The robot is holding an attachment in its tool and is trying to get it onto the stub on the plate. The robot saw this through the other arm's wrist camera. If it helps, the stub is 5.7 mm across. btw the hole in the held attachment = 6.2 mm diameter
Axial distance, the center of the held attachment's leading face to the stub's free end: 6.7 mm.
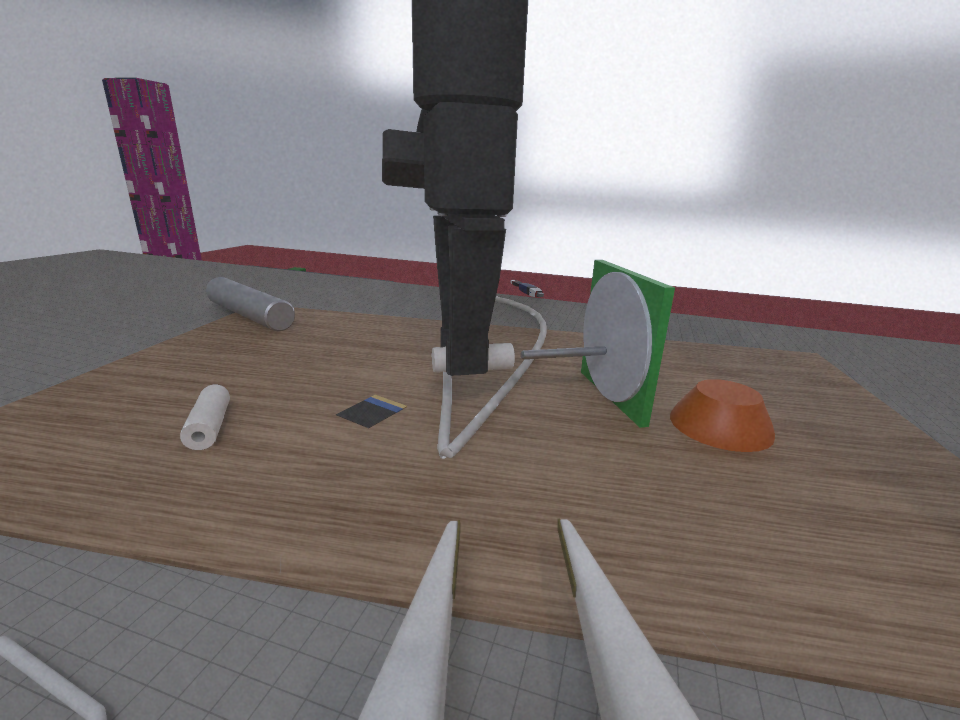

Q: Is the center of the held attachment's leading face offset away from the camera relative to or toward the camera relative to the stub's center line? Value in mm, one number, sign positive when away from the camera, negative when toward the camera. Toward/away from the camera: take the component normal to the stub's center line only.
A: 0
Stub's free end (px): (521, 355)
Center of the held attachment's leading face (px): (511, 355)
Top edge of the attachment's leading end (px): (510, 342)
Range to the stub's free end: 29.9 cm
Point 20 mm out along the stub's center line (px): (490, 356)
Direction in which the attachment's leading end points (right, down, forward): [0.97, -0.06, 0.24]
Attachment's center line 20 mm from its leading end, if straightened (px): (480, 357)
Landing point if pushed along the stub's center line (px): (521, 355)
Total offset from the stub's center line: 0 mm
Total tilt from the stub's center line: 0°
